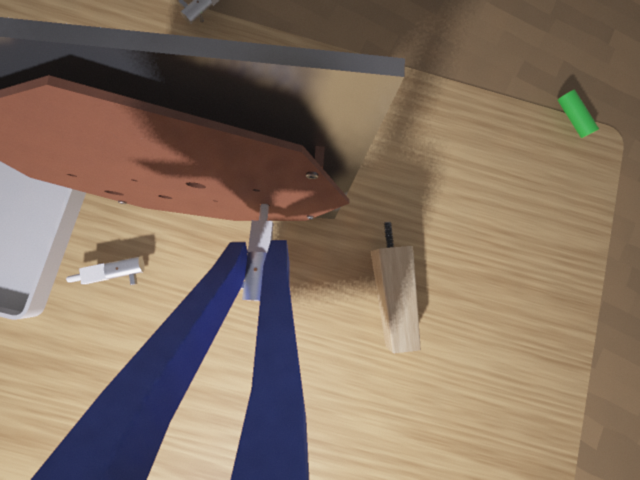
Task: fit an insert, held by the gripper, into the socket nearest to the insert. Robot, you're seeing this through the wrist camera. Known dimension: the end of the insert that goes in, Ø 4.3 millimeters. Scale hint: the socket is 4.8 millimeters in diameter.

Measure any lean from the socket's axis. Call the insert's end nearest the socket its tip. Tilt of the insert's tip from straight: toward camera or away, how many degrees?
Away, 7°
